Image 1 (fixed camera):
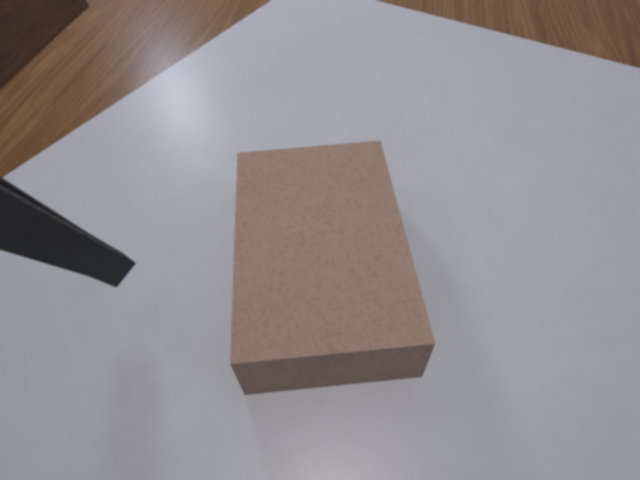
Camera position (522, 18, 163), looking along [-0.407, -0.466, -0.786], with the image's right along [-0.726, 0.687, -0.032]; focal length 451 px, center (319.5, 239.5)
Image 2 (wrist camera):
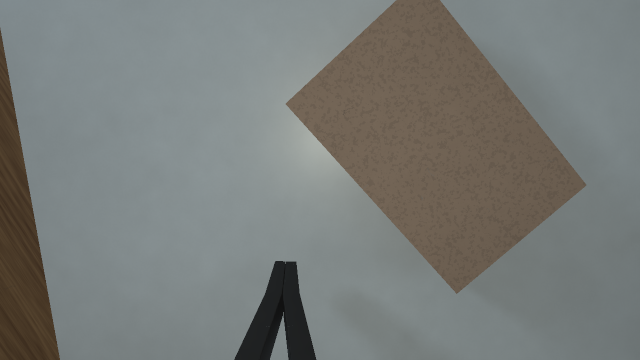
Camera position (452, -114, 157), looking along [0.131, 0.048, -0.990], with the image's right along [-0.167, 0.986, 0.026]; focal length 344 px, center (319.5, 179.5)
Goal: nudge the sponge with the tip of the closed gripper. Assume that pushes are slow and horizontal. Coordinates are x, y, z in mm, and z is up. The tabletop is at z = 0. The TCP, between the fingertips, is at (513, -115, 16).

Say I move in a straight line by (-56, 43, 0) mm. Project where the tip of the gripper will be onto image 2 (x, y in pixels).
(408, 160)

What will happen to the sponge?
It slides along with almost no turn.
